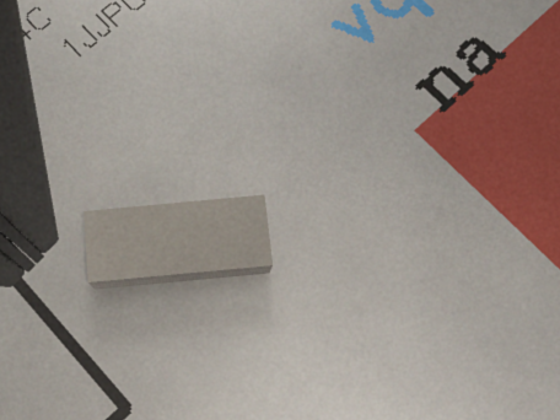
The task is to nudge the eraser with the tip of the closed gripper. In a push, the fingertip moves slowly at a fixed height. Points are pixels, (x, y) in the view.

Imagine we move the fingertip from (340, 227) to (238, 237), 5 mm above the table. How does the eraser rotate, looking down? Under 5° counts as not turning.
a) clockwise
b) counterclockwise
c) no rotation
c
